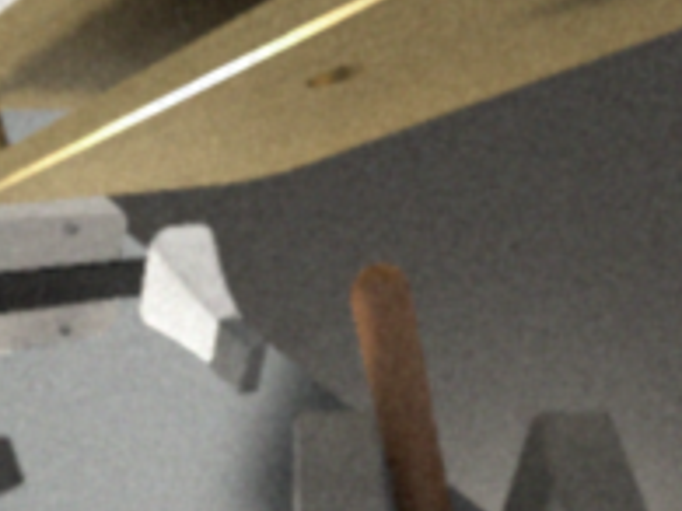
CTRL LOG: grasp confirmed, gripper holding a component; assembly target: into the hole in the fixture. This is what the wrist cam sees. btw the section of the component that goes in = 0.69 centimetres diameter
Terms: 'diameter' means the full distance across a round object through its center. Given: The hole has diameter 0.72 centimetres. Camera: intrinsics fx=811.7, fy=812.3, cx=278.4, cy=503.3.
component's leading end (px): (375, 264)
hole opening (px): (337, 75)
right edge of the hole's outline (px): (370, 66)
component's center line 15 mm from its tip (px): (400, 393)
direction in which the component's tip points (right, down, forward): [-0.23, -0.95, -0.22]
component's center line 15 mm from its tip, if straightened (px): (400, 392)
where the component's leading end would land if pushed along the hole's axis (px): (338, 75)
